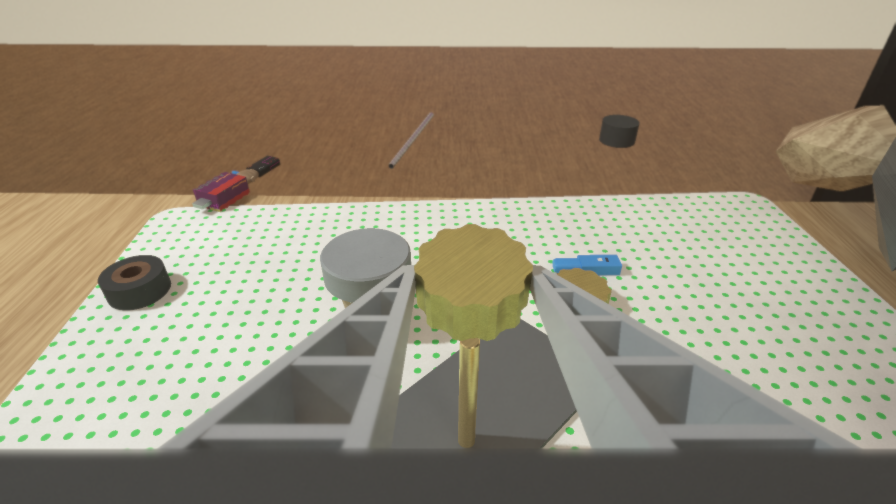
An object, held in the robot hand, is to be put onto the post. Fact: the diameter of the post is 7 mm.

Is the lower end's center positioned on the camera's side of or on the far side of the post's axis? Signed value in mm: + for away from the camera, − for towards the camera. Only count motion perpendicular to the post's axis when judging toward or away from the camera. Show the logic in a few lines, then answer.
Lower end at (471, 296), post at (470, 340)
Gap along the axis ≈ 29.0 mm
Pushed straight on, it lands at (469, 365)
Its miss has a component of 24.6 px towards the camera
Scale that way ≈ 2.24 px/mm
Offset = 24.6 / 2.24 = 11.0 mm
Answer: -11.0
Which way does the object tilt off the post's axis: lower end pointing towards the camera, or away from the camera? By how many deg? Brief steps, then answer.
If it were straight, the object would be seen about 49° from end-on
It's seen about 41° from end-on
Its tail end leans 49 - 41 = 8° towards the camera, so its lower end points away from the camera
Answer: 8° away
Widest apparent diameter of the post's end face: 18 px
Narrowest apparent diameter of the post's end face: 13 px
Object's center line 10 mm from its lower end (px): (472, 273)
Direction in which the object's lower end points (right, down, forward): [0.01, 0.72, 0.69]
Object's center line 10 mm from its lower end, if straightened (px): (472, 269)
